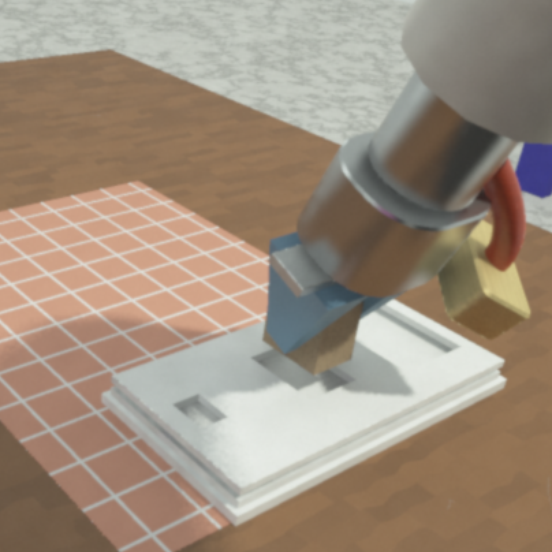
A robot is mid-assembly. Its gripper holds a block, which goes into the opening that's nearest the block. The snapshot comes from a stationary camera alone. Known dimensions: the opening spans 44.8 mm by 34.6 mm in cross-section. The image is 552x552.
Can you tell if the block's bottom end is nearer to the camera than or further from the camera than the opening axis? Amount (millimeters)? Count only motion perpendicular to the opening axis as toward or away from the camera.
2 mm further
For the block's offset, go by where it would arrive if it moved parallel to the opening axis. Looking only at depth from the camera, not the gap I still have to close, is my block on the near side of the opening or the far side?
It's on the far side.
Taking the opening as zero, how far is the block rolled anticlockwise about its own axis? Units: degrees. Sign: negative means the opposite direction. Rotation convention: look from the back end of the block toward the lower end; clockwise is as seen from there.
0.0
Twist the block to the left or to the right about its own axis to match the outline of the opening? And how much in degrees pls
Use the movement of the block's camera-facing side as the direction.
0.0°
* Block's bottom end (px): (306, 350)
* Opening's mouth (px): (302, 368)
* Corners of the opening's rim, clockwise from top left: (250, 357), (295, 340), (356, 379), (310, 400)
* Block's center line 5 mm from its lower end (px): (307, 342)
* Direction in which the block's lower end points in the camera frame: [-0.05, 0.86, 0.51]
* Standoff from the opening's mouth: 10 mm
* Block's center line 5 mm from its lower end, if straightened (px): (307, 342)
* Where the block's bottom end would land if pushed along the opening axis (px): (302, 366)
